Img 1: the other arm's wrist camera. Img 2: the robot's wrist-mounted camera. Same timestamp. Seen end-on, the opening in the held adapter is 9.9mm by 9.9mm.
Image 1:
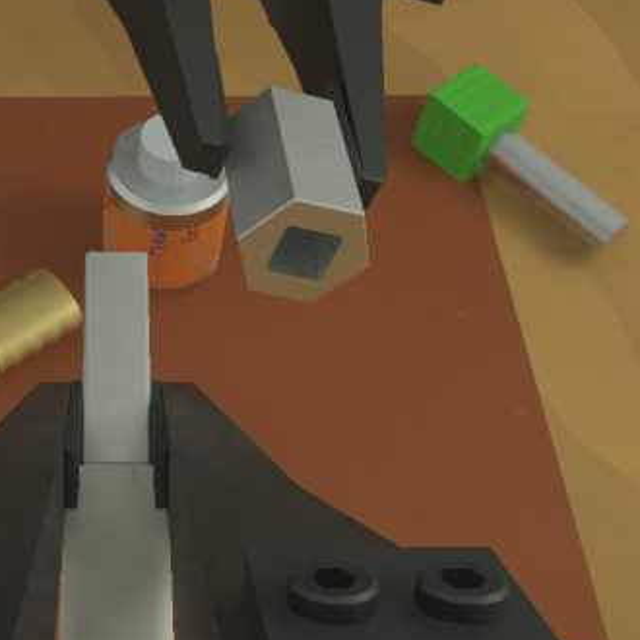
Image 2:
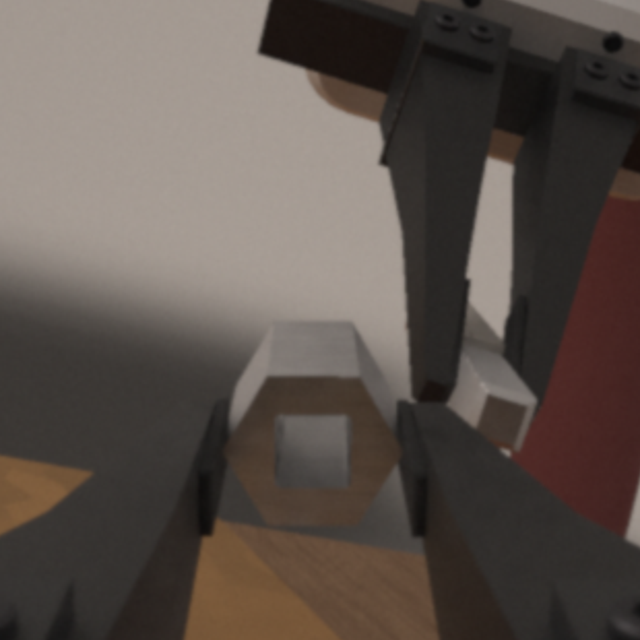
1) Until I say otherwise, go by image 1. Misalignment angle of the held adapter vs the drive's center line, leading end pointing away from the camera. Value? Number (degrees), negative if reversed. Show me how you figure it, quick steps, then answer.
Leading end at (303, 253)
30 mm back along its center line: (279, 141)
If it were straight, that would be at (286, 131)
The difference has a component of 9.2 px away from the camera
At about 4.34 px/mm, that's 9.2 / 4.34 = 2.1 mm
Its back end leans asin(2.1 / 30) = 4° that way, so its leading end points toward the camera
So: -4

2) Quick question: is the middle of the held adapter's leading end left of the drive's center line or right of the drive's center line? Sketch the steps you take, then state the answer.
Leading end at (303, 253), drive at (116, 267)
Gap along the axis ≈ 5.2 mm
Pushed straight on, it lands at (307, 277)
Its miss has a component of 189.6 px right
Scale that way ≈ 6.38 px/mm
Offset = 189.6 / 6.38 = 29.7 mm
So: Right

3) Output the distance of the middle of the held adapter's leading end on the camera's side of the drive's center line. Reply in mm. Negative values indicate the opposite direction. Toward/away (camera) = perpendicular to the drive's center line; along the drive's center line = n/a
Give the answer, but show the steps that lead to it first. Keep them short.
Image 1: leading end at (303, 253), drive at (116, 267)
Image 2: leading end at (313, 385), drive at (501, 419)
Let g be the gap along the axis, d the offset away from image 1's camera, and s the offset to the right in image 1
s ≈ 29.7 mm
In image 1 it looks 2.1 mm out along the axis: 0.73 g - 0.68 d + 0.08 s = 2.1
In image 2 it looks -21.5 mm across the axis (right is positive): -0.83 d - 0.56 s = -21.5
Solving: g = 5.1 mm, d = 5.9 mm
So: -5.9

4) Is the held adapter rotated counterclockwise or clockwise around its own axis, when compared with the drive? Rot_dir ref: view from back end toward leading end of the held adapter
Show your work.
Across its leading end, its midline runs from (240, 240) to (365, 266)
Matched to the drive, that would run from (235, 255) to (371, 252)
So it's rolled about 17° counterclockwise
So: Counterclockwise

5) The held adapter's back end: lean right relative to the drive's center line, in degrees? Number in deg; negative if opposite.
-2

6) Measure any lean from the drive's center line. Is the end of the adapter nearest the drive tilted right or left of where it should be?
right
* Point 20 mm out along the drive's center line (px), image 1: (116, 179)
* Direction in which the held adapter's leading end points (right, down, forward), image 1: [0.03, 0.74, -0.67]
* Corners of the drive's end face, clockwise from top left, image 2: (485, 389), (532, 403), (516, 450), (469, 435)
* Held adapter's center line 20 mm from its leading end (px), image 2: (312, 426)
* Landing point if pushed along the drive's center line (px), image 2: (313, 378)
